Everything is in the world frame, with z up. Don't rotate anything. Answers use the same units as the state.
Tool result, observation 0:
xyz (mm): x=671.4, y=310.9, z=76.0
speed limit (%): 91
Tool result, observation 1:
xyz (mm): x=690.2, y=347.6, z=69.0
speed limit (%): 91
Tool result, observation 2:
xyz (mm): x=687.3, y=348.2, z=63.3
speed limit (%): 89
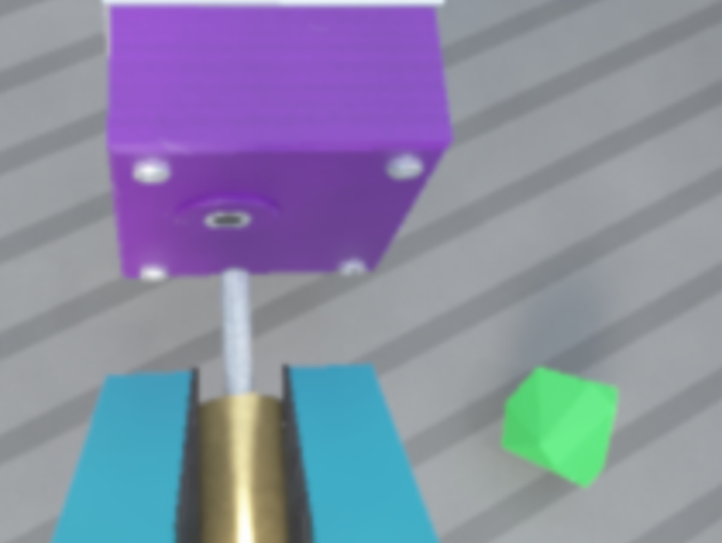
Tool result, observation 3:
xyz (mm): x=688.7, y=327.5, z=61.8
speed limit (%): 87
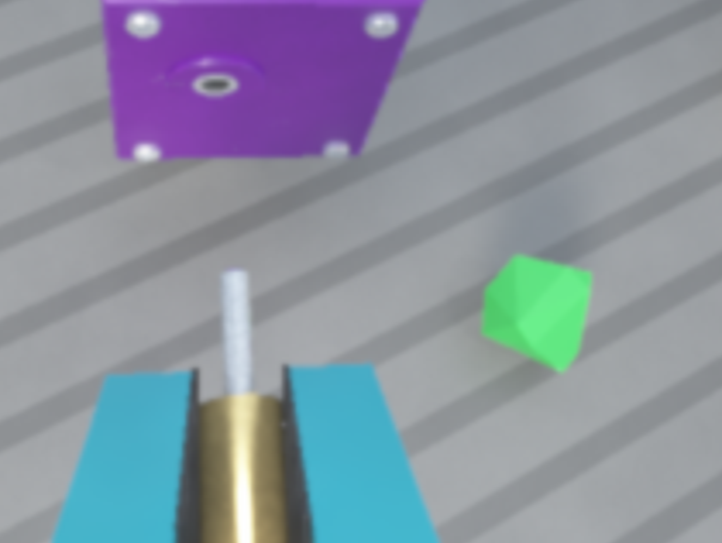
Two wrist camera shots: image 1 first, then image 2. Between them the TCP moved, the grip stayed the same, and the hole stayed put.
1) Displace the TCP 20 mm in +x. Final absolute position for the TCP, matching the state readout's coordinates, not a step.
x=708.7, y=327.5, z=61.8
